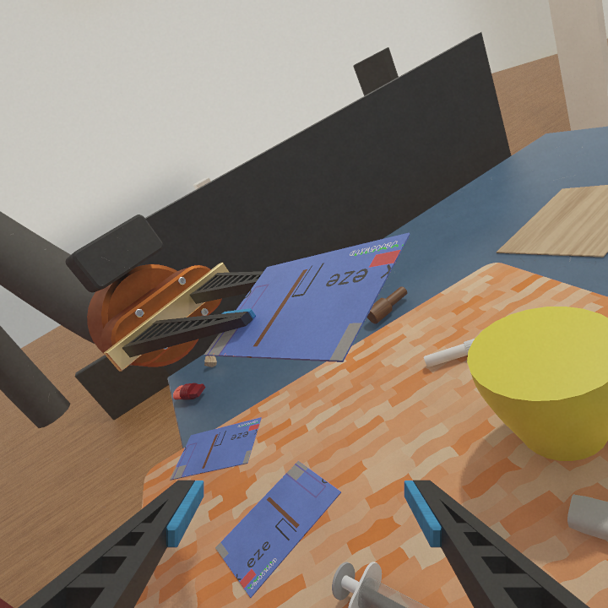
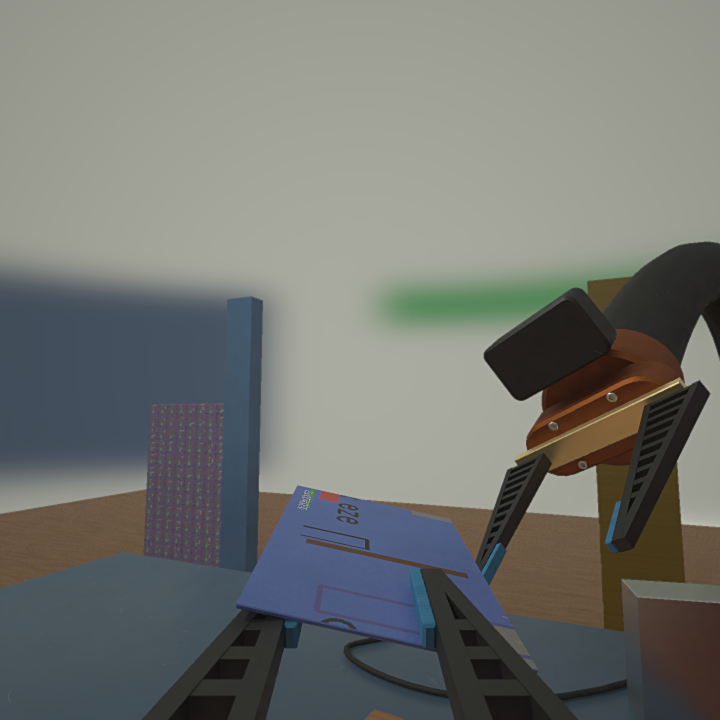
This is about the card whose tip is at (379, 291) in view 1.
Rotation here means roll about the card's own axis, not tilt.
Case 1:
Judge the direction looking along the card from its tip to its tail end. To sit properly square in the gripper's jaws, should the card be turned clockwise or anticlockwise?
Clockwise
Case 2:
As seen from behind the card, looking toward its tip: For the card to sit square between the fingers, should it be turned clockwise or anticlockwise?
Anticlockwise
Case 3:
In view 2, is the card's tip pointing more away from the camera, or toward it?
Away
